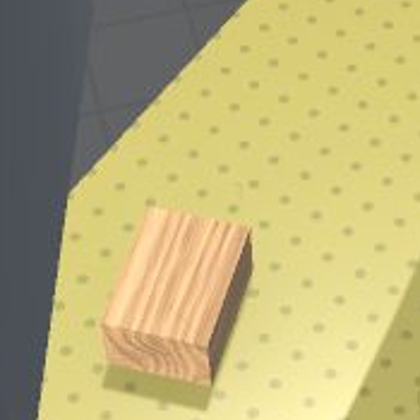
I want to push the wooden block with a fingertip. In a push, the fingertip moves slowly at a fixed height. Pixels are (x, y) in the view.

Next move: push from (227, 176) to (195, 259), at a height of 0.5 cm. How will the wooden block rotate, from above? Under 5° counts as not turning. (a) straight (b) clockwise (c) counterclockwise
a
